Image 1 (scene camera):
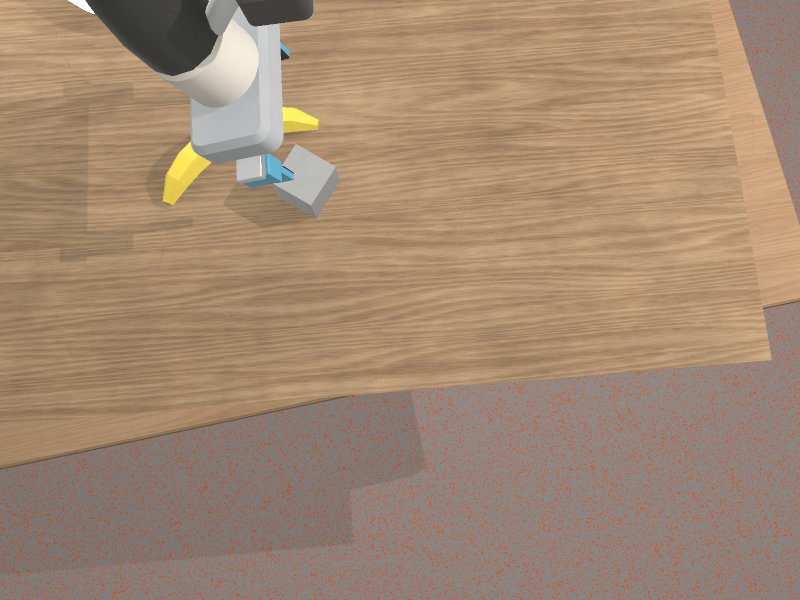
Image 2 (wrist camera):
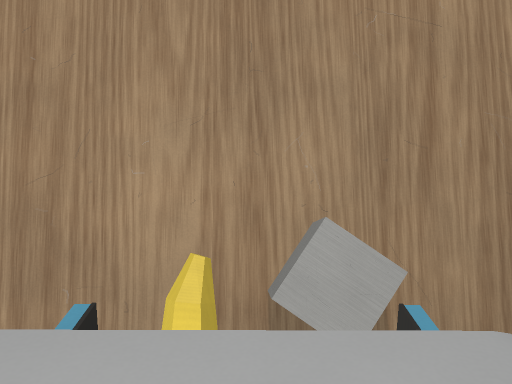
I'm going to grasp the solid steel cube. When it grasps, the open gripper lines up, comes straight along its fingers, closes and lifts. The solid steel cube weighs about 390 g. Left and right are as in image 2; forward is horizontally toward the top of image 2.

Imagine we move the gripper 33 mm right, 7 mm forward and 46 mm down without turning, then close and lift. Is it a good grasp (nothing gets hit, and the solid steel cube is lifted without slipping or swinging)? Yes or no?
Yes

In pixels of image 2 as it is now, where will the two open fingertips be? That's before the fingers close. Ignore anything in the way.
(218, 286) and (442, 287)

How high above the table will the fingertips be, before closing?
22 mm

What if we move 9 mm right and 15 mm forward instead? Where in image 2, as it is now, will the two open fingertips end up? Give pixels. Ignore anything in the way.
(131, 270) and (425, 272)

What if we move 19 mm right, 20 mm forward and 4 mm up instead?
(161, 254) and (462, 256)

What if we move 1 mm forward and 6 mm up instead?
(91, 323) and (403, 323)

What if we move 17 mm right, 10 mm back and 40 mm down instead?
(174, 334) and (410, 334)

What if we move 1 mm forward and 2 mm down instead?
(100, 319) and (394, 320)

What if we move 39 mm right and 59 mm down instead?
(233, 301) and (443, 302)
